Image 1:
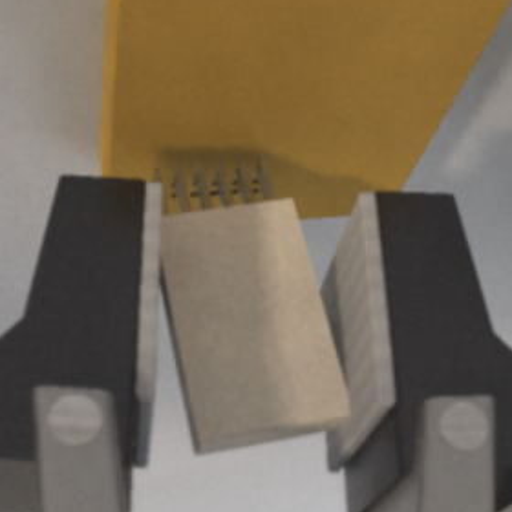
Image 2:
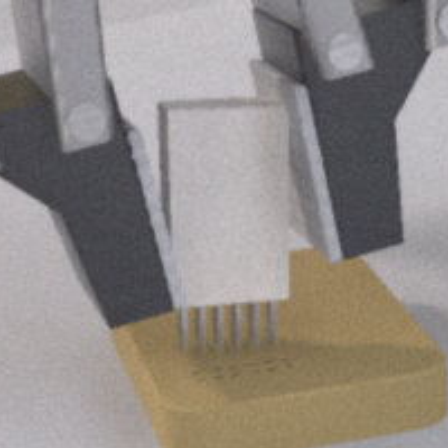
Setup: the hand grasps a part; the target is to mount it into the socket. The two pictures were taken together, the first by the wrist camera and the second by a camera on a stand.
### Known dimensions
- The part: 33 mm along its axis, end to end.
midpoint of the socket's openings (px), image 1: [206, 189]
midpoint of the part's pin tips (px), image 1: [208, 168]
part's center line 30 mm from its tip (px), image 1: [265, 406]
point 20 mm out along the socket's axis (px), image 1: [226, 338]
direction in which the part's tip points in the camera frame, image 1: [-0.20, -0.81, 0.55]
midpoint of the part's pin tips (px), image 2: [227, 346]
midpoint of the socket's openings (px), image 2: [243, 368]
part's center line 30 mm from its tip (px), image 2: [223, 129]
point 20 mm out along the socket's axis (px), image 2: [230, 227]
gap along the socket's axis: 1 mm
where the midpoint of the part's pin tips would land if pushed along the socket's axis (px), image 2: [228, 351]
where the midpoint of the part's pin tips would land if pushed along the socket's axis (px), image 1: [207, 162]
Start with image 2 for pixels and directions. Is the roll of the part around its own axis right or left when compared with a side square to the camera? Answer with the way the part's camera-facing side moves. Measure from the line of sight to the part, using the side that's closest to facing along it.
right
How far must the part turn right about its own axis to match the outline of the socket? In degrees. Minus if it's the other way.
-1.6
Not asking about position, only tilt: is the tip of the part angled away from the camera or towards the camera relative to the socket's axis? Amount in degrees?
towards, 3.0°
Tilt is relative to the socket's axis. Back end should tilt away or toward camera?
toward
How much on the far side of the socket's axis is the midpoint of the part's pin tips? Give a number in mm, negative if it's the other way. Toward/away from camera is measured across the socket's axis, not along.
6
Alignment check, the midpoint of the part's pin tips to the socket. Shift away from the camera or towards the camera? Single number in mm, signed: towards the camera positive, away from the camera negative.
6
